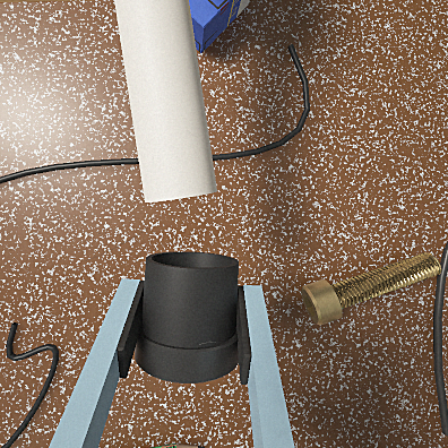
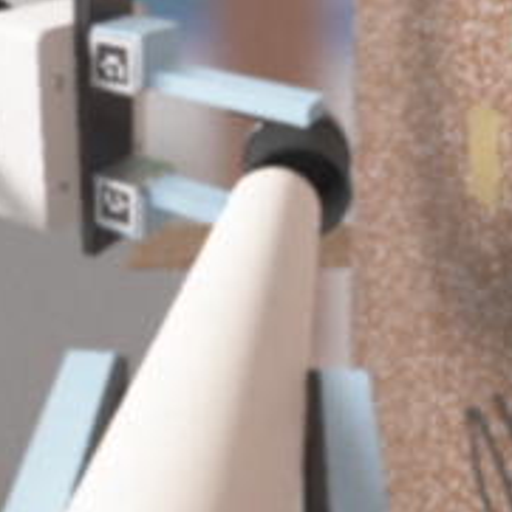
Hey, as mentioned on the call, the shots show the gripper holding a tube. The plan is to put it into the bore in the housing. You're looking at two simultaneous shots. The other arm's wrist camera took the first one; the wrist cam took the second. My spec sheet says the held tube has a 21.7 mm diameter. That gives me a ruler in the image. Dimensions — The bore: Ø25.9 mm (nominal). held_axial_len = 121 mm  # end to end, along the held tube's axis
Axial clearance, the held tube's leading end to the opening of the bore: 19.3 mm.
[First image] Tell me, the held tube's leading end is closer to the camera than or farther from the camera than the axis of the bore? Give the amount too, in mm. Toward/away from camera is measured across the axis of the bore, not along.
Closer, 6.1 mm

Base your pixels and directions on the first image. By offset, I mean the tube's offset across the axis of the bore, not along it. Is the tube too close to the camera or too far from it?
Too close

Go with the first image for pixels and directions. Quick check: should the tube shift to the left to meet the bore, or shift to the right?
It should shift to the right.

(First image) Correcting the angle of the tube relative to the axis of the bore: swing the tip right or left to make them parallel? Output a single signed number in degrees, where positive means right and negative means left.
-12

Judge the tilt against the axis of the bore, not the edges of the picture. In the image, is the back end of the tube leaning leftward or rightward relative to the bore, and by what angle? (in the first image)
Leftward, 12°

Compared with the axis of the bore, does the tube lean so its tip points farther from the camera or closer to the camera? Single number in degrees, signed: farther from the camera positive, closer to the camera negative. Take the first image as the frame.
4
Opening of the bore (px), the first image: (192, 258)
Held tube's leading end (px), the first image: (181, 196)
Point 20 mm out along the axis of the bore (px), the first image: (196, 195)
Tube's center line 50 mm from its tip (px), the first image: (156, 30)
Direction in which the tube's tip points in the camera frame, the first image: [0.15, 0.99, 0.01]
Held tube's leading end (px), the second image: (274, 212)
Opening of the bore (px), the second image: (298, 193)
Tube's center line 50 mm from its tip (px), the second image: (251, 294)
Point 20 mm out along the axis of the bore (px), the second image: (299, 230)
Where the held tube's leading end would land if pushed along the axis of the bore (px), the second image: (275, 178)
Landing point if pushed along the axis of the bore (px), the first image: (177, 262)

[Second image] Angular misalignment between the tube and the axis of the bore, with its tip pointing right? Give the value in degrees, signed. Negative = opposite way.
4

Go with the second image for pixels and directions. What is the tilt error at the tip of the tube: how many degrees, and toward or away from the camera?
12° away from the camera

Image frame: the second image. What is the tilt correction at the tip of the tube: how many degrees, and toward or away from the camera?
12° toward the camera
